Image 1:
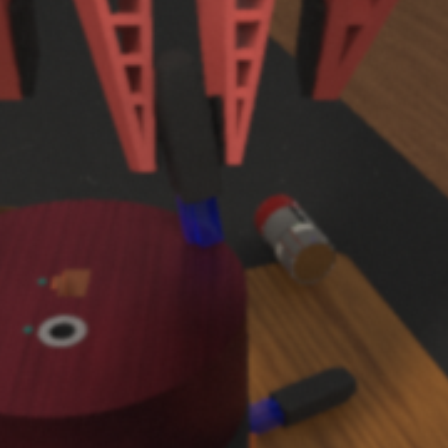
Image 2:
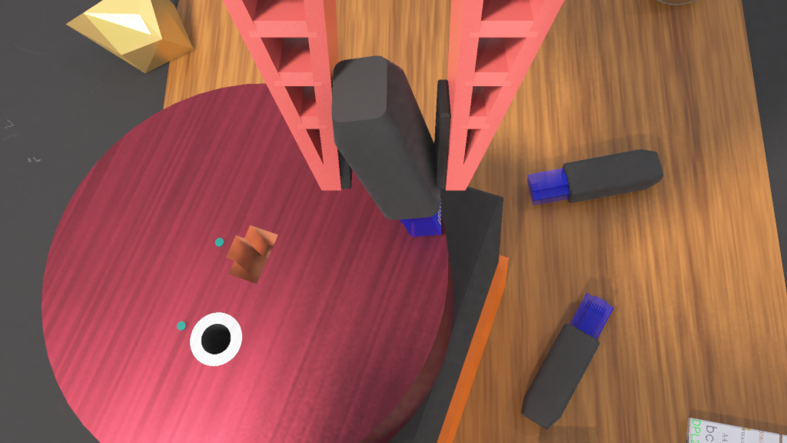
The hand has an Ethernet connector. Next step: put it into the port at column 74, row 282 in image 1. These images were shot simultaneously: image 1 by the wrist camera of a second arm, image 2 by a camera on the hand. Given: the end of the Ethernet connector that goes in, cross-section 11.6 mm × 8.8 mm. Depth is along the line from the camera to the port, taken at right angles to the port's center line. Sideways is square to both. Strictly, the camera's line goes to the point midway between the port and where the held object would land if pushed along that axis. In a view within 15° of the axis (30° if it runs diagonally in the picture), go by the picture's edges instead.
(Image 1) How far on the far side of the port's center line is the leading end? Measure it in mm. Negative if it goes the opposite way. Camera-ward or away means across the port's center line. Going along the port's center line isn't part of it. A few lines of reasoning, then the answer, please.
Image 1: leading end at [205, 234], port at [74, 282]
Image 2: leading end at [426, 211], port at [253, 254]
Let g be the gap along the axis, d the offset away from image 1's camera, and s the offset to the right in image 1
s ≈ 36.3 mm
In image 1 it looks 8.7 mm out along the axis: 0.82 g + 0.57 d - 0.05 s = 8.7
In image 2 it looks -33.0 mm across the axis (down is positive): -0.87 d - 0.5 s = -33.0
Solving: g = 1.0 mm, d = 17.1 mm
Answer: 17.1
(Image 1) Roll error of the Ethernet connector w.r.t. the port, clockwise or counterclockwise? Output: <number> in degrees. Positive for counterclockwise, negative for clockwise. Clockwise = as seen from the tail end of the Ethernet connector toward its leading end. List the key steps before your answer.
Across its leading end, its midline runs from [190, 239] to [220, 229]
Matched to the port, that would run from [190, 236] to [221, 232]
So it's rolled about 21° counterclockwise
Answer: 21
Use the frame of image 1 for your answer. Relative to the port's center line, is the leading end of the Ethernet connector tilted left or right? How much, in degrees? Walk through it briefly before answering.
Leading end at [205, 234]
50 mm back along its center line: [174, 70]
If it were straight, that would be at [200, 67]
The difference has a component of 26.1 px left
At about 3.95 px/mm, that's 26.1 / 3.95 = 6.6 mm
Its tail end leans asin(6.6 / 50) = 8° that way, so its leading end points right
Answer: 8° right
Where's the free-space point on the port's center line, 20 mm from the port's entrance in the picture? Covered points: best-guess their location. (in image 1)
[66, 218]
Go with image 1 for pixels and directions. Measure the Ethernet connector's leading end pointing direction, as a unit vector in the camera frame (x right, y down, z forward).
[0.18, 0.88, 0.44]
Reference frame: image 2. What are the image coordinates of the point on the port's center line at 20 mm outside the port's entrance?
[224, 226]
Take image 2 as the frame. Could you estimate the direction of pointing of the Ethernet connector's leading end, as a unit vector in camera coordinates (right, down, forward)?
[0.24, 0.35, 0.91]
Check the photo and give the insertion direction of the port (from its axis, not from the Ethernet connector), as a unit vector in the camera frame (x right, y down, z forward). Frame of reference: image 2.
[0.11, 0.32, 0.94]
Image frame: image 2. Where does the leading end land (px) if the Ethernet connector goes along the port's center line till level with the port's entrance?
[426, 213]
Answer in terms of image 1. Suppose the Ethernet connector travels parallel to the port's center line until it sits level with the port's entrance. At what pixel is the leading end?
[205, 237]
